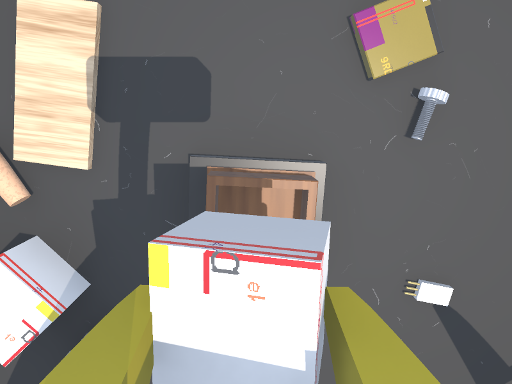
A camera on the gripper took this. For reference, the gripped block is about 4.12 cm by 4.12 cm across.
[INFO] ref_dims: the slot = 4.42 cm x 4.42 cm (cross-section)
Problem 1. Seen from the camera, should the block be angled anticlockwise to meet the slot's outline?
No
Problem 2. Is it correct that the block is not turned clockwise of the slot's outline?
Yes
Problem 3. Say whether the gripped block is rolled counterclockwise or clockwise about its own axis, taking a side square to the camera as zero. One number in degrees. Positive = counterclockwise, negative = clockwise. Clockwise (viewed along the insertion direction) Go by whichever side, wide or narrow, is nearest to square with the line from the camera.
27.4
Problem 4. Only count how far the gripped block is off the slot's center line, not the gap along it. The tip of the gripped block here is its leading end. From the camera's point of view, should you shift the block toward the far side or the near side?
The far side
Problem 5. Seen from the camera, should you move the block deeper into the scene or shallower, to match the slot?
Deeper
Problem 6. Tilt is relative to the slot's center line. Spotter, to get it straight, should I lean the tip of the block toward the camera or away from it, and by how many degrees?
Toward the camera, 2.1°
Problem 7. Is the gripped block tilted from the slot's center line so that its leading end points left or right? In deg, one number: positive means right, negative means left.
16.0
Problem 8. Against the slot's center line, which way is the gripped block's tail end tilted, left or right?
Left
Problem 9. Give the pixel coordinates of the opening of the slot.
[259, 232]
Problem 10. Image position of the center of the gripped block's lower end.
[263, 276]
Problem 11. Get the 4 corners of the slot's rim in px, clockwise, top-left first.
[215, 185], [308, 189], [301, 277], [212, 273]
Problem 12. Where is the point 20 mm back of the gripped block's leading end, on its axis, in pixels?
[246, 305]
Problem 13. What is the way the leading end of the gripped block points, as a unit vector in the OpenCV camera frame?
[0.26, -0.16, 0.95]
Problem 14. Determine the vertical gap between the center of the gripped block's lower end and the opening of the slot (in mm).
56 mm
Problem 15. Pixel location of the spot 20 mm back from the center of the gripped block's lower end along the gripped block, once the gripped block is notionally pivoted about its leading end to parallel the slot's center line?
[266, 306]
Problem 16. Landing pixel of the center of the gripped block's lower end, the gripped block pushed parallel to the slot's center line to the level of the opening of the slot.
[258, 229]
